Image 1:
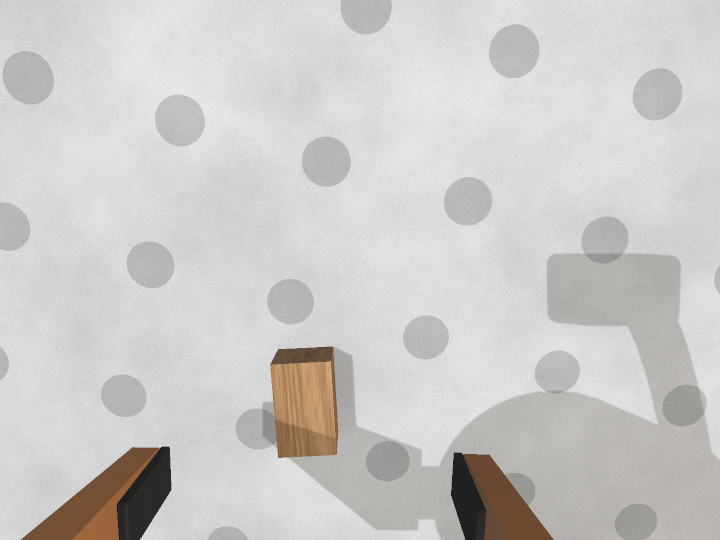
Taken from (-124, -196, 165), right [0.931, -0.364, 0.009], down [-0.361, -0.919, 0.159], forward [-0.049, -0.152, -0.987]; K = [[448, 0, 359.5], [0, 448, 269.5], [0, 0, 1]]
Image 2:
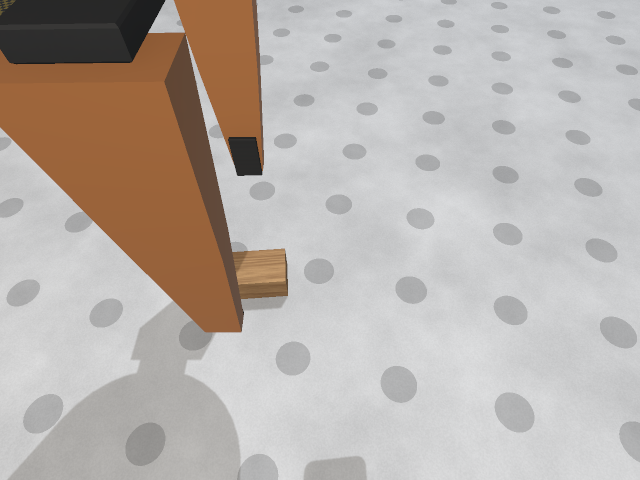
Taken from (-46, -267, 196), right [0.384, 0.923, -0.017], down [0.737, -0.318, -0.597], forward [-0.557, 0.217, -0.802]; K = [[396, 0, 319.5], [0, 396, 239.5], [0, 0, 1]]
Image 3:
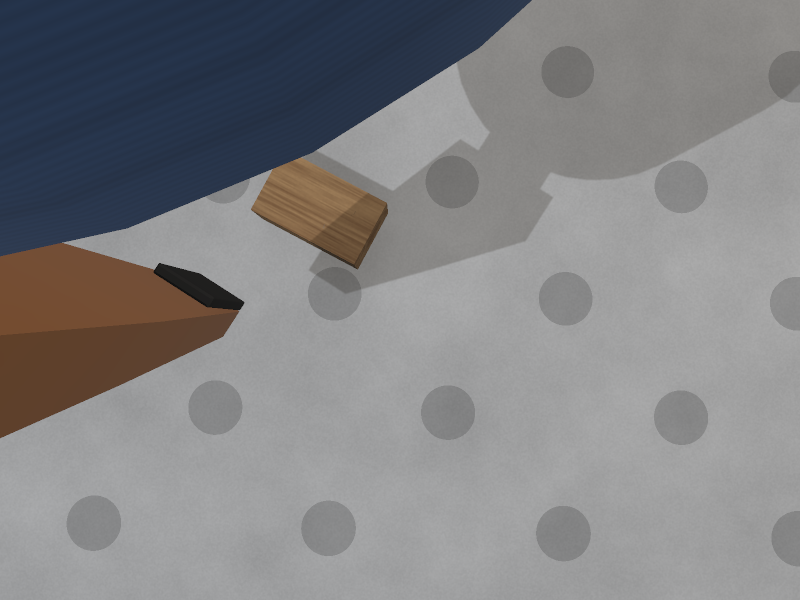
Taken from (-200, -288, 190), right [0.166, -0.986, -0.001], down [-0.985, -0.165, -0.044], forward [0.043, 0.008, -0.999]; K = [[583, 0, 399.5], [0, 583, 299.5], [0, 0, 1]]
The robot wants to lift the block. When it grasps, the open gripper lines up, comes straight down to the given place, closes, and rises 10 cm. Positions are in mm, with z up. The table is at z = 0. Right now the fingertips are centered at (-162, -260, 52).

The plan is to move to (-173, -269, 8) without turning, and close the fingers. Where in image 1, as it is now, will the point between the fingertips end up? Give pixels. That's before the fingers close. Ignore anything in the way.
(306, 429)

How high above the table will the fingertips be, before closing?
8 mm

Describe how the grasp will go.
It's held firmly, and lifts cleanly.
